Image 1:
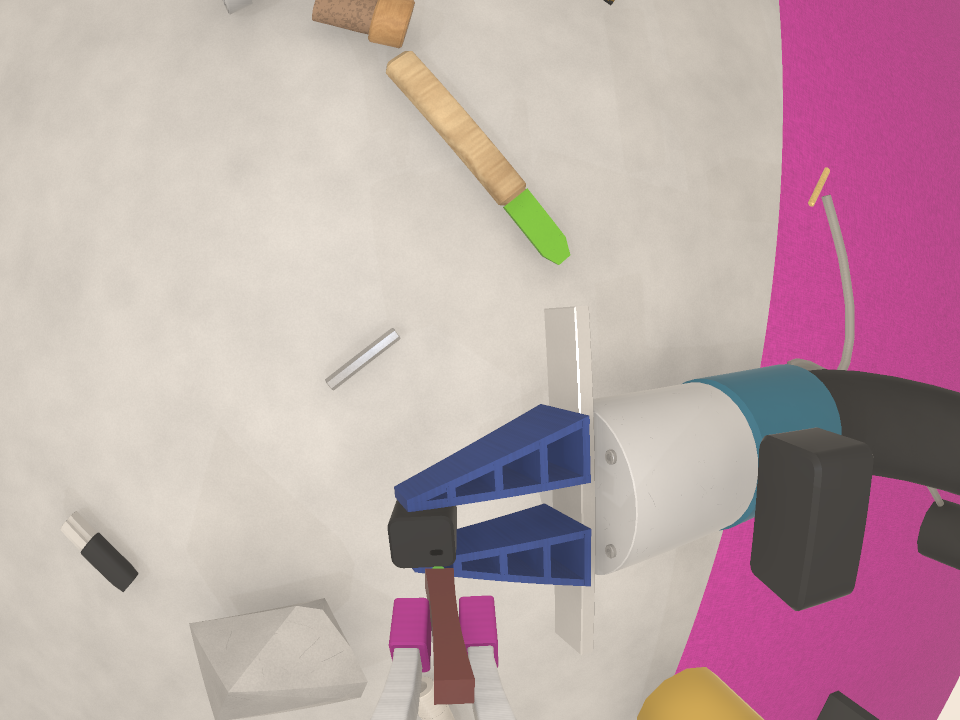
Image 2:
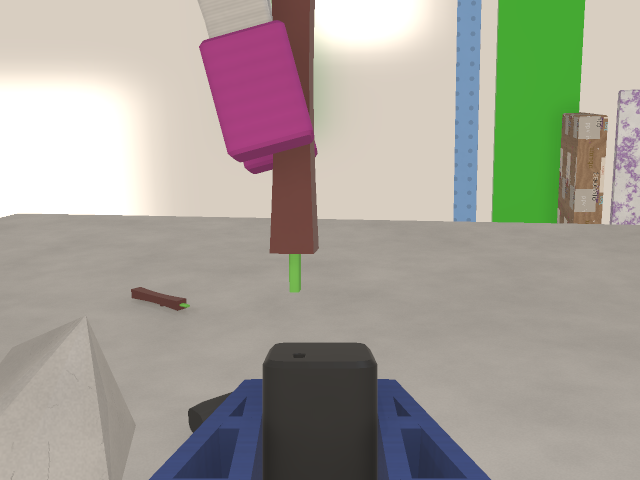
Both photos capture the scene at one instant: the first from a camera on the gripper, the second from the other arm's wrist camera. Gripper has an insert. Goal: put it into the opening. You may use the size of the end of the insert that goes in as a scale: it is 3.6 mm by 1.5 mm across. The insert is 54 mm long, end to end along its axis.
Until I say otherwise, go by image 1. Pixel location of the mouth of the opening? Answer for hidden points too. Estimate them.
(436, 552)

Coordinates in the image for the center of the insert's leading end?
(438, 568)

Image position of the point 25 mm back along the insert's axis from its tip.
(443, 615)

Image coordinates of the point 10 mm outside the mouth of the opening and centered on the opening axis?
(434, 567)

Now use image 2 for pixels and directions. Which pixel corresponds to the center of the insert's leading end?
(295, 290)

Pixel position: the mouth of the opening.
(299, 355)

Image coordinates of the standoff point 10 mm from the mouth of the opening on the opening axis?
(299, 288)

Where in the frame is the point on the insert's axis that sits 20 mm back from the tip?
(294, 154)

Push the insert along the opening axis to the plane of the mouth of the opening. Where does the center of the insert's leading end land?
(295, 356)

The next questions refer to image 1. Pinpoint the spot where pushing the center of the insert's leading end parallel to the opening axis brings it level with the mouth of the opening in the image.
(439, 554)

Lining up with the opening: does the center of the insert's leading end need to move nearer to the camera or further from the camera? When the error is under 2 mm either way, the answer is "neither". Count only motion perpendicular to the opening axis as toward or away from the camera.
neither

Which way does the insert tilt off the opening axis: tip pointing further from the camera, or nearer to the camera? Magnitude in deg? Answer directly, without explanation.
1 deg further

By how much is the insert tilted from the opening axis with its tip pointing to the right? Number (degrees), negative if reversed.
-5

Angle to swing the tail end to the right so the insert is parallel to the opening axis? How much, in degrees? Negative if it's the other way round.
-5

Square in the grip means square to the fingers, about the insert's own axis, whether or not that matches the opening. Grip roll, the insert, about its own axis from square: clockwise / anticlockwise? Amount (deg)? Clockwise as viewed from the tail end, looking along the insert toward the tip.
4 deg clockwise
